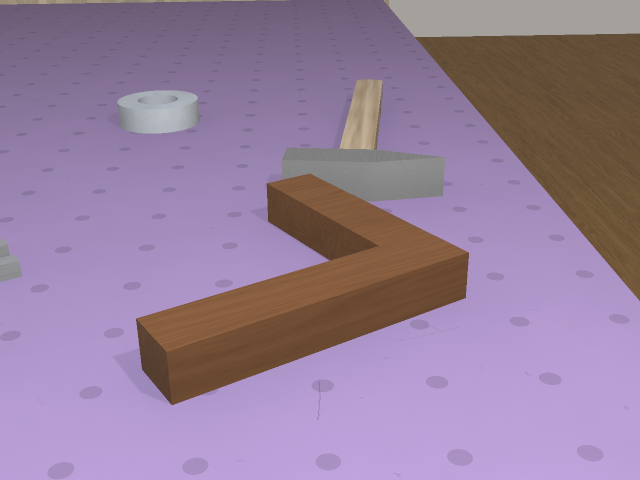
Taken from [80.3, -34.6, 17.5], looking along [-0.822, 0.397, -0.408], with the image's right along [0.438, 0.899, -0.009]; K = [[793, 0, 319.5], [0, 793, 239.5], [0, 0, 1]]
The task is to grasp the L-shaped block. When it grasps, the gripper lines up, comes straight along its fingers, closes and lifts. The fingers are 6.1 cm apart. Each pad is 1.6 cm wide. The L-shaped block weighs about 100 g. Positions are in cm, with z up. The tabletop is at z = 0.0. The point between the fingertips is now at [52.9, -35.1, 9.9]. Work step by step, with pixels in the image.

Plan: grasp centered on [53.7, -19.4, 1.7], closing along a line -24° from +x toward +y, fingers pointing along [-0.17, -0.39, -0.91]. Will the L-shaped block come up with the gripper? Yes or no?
Open fingertips: [364, 255] and [376, 320]
Their height above the table: 1.7 cm
Way in: a finger hits the L-shaped block at [389, 242].
Answer: No
